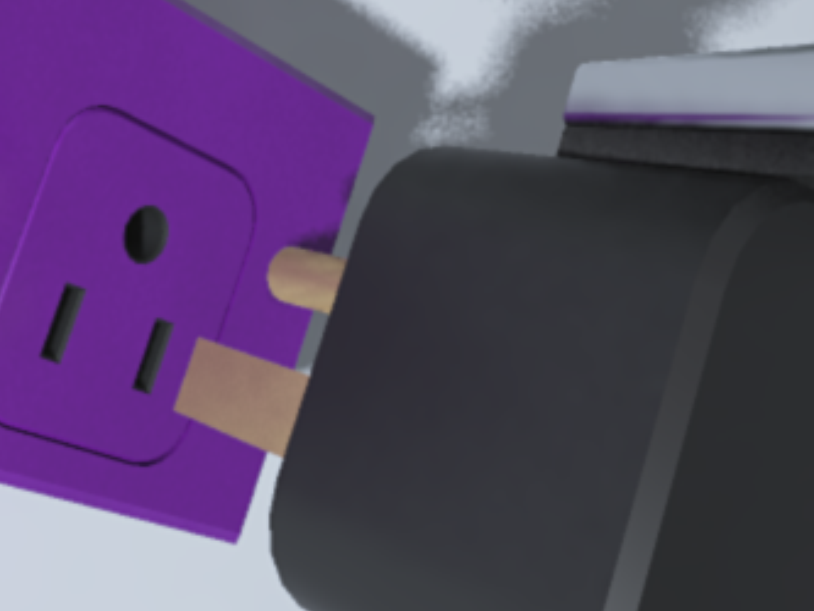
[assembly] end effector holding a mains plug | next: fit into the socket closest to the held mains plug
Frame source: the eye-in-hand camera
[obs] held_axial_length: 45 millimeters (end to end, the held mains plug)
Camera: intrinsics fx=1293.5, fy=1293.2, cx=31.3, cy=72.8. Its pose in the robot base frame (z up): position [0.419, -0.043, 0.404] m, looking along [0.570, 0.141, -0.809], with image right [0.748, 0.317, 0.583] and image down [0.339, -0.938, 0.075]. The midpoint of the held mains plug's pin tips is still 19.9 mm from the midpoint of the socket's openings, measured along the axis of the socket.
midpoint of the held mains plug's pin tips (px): (264, 337)
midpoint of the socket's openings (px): (126, 290)
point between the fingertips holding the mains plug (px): (540, 428)
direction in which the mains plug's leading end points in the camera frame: [-0.49, -0.03, 0.87]
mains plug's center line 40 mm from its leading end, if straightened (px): (739, 494)
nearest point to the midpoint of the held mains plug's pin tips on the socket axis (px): (274, 339)
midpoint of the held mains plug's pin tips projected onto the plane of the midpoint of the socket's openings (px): (117, 289)
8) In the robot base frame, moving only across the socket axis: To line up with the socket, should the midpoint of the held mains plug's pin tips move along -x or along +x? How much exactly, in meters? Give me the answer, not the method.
+x, 0.0012 m
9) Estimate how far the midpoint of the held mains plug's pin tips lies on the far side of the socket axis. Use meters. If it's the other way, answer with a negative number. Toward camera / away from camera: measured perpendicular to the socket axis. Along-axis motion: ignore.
-0.0012
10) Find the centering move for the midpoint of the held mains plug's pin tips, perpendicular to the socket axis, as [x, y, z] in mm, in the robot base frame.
[1.2, 0.2, 0.0]
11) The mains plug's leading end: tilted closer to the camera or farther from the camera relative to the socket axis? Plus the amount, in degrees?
farther, 7.1°
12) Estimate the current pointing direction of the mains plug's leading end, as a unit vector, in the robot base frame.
[0.12, 0.00, -0.99]
